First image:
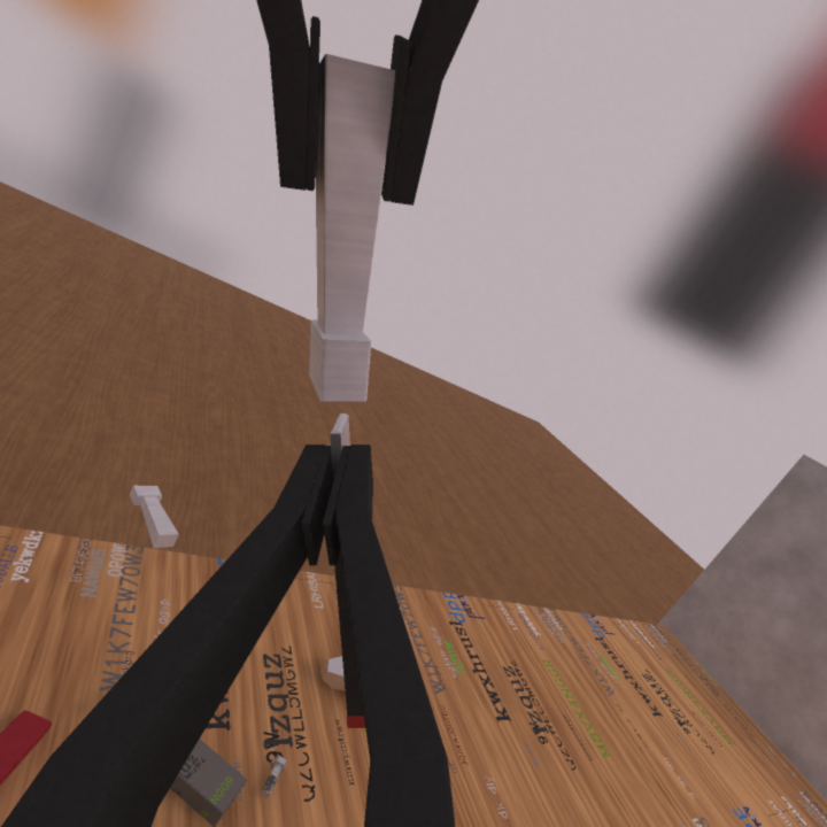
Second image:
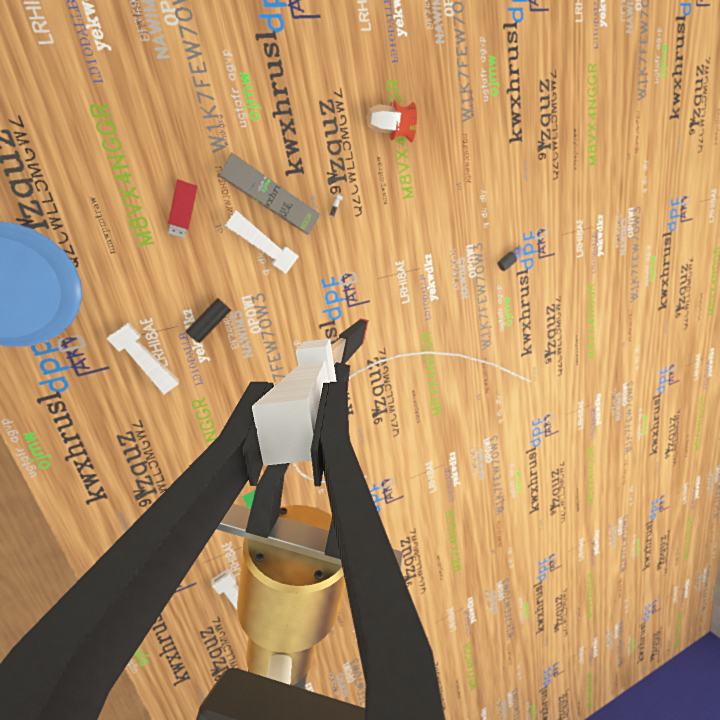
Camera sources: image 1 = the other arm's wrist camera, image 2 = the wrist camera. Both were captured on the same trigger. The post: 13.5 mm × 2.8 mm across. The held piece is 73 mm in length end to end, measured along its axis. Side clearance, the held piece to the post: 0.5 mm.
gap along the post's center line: 9.1 mm
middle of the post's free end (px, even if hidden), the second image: [325, 365]

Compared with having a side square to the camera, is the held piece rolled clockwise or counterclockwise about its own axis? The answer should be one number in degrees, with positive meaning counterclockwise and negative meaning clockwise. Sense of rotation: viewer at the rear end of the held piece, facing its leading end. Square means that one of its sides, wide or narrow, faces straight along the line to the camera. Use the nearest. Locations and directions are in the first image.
11
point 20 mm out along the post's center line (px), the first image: [334, 349]
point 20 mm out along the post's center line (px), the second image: [314, 376]

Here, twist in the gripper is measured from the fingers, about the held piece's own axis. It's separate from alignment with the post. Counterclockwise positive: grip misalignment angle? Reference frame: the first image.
+7°

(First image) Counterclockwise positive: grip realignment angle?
-7°

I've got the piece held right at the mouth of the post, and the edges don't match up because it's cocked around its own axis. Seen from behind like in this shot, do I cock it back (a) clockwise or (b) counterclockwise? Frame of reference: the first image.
a
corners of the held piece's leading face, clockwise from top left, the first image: [308, 374], [349, 375], [367, 402], [320, 402]
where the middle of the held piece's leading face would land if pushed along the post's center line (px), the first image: [338, 419]
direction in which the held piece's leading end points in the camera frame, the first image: [-0.12, 0.93, 0.36]
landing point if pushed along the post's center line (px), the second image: [325, 361]
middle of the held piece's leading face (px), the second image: [320, 365]
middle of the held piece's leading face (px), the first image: [336, 387]
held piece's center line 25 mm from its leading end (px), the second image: [311, 382]

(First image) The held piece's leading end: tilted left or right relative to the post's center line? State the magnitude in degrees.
7 degrees left

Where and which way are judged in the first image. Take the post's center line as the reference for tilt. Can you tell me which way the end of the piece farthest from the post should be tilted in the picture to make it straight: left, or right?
Left

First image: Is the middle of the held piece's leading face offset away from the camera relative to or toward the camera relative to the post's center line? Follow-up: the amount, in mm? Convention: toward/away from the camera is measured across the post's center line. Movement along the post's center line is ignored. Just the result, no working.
1.8 mm away
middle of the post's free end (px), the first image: [339, 421]

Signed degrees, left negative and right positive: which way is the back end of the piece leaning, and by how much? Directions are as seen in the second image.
+7°

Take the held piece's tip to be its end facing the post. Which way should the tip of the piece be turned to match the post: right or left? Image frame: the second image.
Right
